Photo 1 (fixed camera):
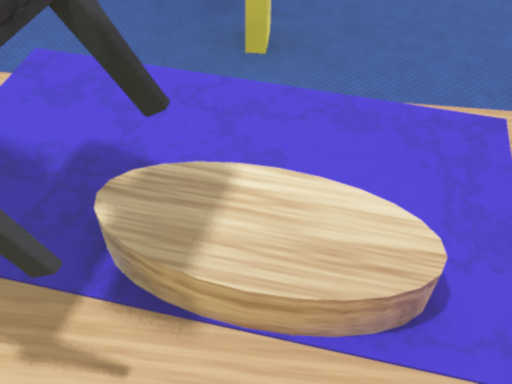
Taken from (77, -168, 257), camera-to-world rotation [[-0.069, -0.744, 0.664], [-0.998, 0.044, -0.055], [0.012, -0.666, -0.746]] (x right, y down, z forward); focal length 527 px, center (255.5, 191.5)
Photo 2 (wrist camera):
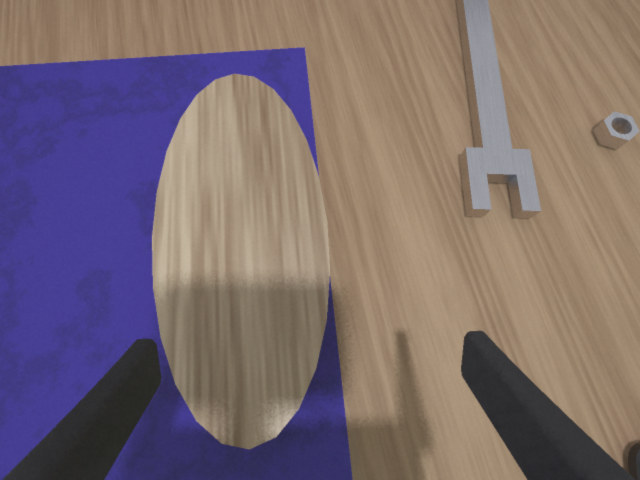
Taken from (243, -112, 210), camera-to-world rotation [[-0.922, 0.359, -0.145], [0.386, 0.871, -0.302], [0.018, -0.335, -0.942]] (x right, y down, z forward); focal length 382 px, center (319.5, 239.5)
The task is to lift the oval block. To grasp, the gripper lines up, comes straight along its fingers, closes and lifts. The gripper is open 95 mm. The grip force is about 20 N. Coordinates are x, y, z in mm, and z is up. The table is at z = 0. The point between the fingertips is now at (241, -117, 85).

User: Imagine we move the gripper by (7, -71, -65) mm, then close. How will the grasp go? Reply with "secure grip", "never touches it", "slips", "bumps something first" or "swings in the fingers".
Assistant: secure grip

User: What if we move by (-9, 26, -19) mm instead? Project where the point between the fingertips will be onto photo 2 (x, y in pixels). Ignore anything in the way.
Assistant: (365, 421)

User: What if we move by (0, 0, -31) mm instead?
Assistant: (312, 360)
